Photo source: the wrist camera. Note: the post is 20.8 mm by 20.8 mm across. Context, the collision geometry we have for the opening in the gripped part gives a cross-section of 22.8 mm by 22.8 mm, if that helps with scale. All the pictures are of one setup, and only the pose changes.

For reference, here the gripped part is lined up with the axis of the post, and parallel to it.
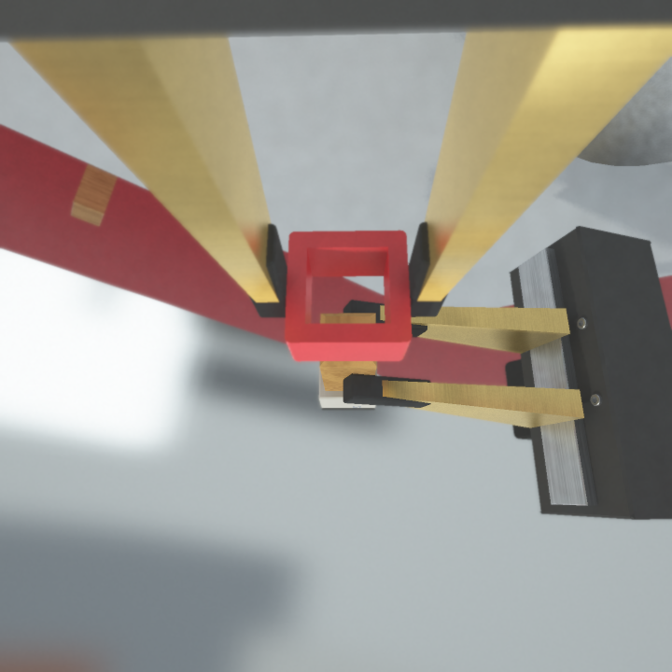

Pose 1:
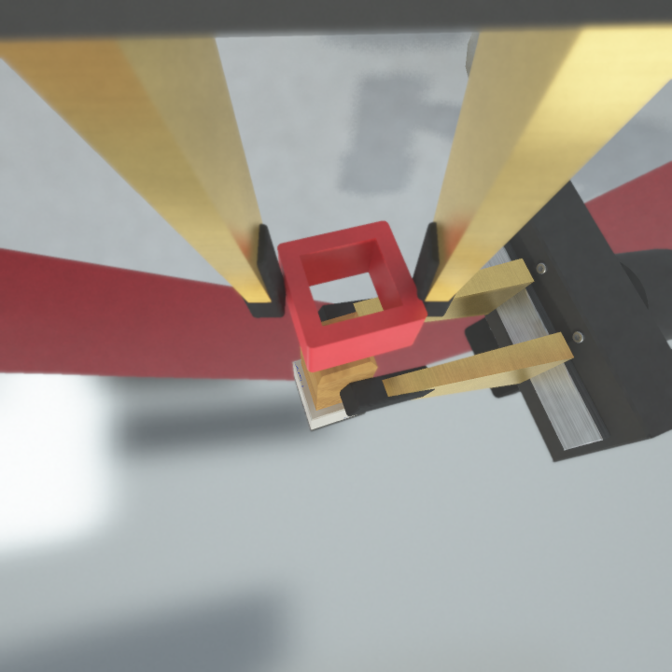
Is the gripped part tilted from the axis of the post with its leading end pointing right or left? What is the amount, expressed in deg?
Right, 1.0°
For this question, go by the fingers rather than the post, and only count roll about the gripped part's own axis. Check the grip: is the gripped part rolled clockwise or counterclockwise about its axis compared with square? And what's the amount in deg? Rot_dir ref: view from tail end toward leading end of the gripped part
Counterclockwise, 17.6°
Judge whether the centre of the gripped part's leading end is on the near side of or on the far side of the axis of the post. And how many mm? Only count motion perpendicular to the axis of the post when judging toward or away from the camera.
Far side, 7.2 mm
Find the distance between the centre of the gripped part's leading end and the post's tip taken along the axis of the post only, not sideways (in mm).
12.7 mm

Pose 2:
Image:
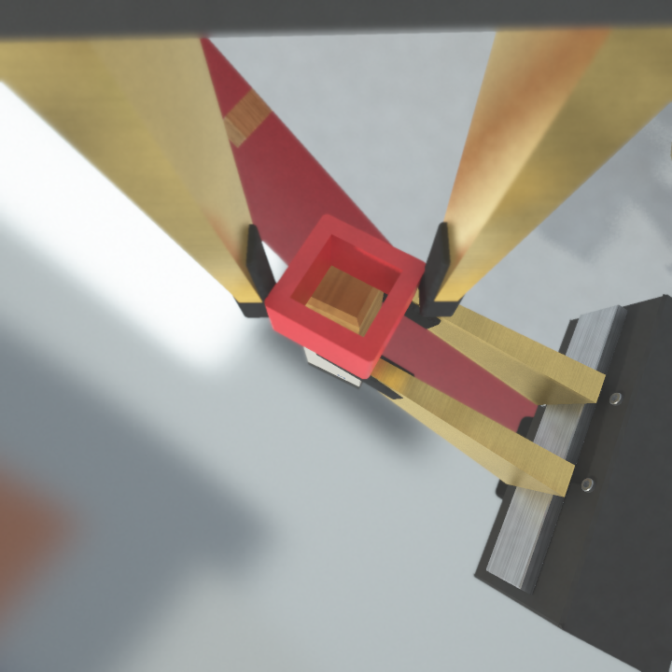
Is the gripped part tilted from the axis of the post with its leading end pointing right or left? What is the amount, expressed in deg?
Left, 2.3°
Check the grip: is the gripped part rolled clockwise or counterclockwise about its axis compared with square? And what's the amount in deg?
Clockwise, 29.4°
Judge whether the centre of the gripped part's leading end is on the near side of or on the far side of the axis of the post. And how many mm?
Near side, 10.8 mm
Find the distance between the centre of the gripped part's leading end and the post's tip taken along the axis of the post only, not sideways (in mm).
5.5 mm
